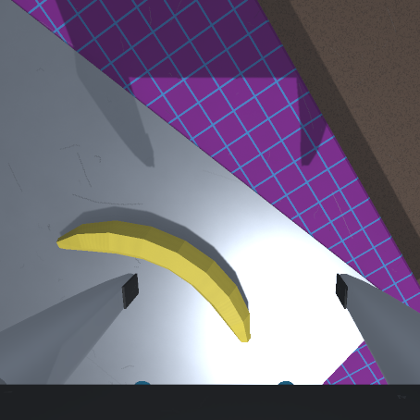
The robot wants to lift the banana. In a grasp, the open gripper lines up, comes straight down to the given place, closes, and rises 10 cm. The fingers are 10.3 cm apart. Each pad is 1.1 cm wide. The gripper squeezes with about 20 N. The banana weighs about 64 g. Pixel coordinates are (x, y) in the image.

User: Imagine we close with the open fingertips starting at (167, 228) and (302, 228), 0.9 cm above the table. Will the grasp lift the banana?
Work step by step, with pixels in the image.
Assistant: Way in: a finger hits the banana at (157, 239).
Answer: No
